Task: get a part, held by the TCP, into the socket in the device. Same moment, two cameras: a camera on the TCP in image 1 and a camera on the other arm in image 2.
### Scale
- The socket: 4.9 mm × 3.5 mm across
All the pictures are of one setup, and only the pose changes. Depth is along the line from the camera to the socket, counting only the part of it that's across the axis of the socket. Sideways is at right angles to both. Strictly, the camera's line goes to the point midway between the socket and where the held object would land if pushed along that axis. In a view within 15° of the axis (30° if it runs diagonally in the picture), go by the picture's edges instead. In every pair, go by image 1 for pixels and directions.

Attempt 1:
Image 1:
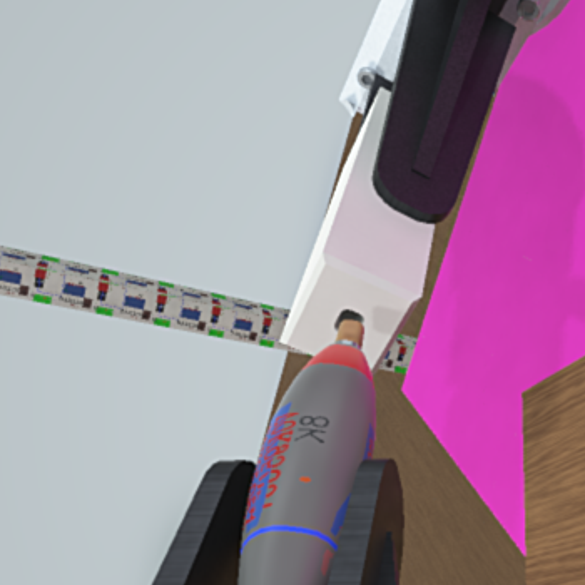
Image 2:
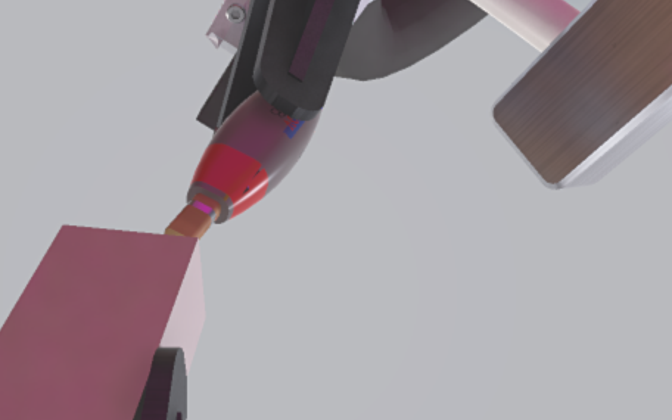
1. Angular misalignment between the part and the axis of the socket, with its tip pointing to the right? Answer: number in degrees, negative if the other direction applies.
0

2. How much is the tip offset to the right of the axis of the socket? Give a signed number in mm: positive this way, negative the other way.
0.7

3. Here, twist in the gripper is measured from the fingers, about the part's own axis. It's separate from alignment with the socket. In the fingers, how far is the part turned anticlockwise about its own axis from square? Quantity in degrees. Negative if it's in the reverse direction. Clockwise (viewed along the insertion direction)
-15

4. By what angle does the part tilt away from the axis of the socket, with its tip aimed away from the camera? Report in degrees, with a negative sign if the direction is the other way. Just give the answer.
14

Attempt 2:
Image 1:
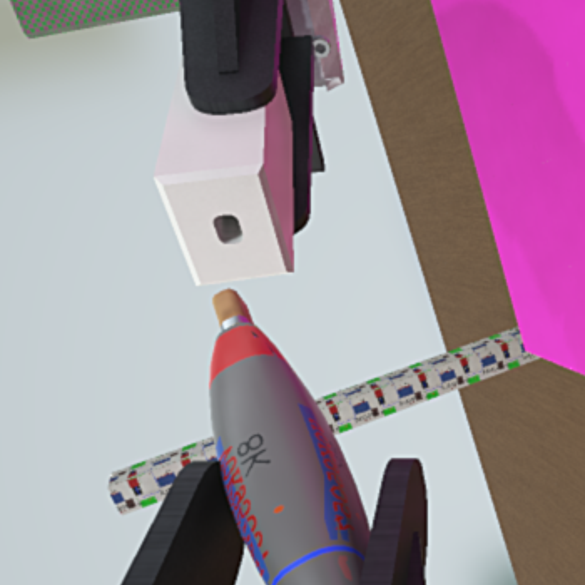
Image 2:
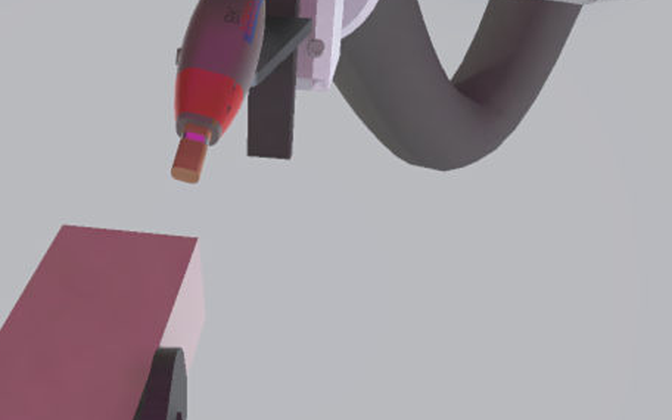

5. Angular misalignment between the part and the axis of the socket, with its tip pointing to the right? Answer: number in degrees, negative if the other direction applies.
-12

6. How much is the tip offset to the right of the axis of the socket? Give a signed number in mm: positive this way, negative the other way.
1.0

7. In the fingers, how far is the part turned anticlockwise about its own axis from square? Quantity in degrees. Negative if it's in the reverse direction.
14

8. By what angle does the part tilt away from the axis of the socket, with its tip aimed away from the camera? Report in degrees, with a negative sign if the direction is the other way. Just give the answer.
4

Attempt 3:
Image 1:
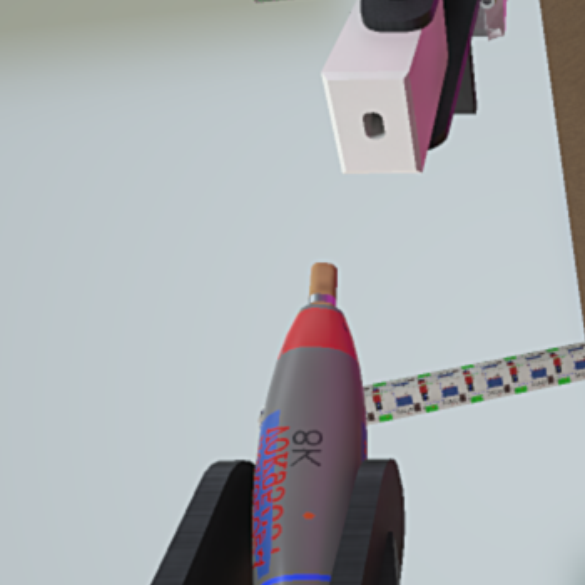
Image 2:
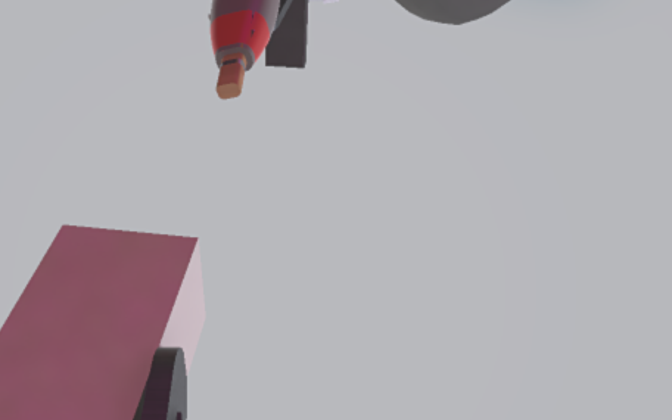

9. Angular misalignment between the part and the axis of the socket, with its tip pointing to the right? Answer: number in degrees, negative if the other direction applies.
-9

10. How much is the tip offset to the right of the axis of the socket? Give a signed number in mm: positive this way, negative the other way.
0.1

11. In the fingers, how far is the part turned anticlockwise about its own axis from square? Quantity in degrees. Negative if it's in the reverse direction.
-15

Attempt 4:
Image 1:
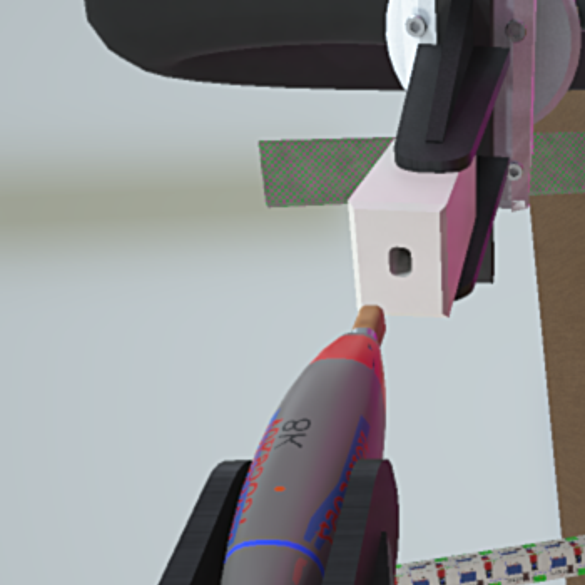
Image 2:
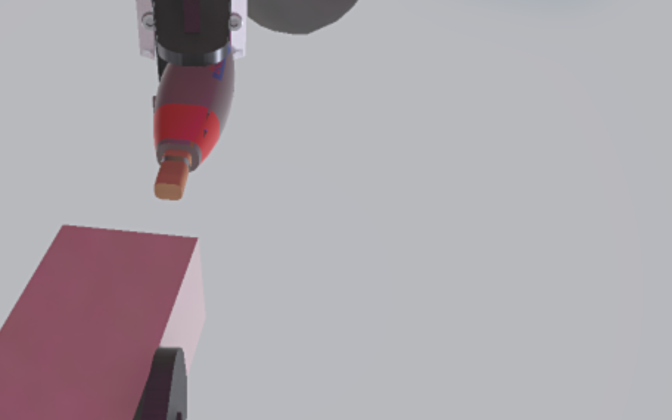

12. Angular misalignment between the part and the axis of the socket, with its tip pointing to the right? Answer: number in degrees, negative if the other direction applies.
-3

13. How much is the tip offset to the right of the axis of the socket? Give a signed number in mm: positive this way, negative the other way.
-0.1

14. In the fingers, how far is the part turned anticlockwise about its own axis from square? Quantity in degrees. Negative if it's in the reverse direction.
0

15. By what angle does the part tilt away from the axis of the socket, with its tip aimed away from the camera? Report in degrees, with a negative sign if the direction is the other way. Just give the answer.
-4

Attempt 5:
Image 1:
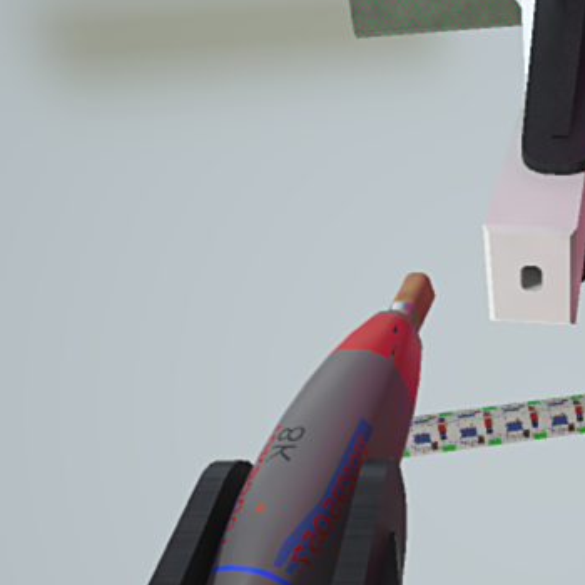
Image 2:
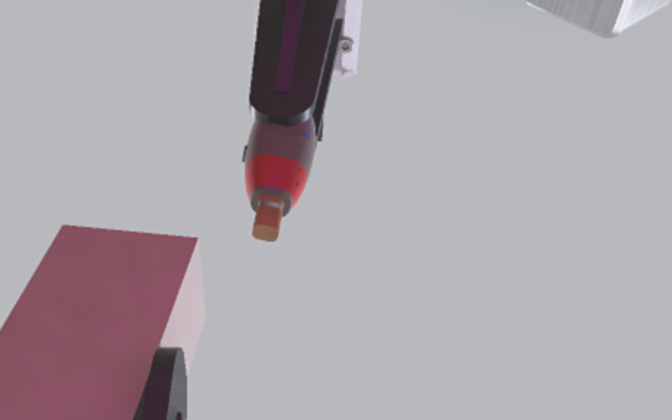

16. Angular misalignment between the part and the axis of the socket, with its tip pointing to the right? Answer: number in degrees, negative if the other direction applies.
4

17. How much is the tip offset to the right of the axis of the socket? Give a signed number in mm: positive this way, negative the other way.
-14.8

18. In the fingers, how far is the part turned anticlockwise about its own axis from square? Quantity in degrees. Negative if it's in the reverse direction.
10

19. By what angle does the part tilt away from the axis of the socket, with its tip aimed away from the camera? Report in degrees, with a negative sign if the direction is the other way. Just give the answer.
-5
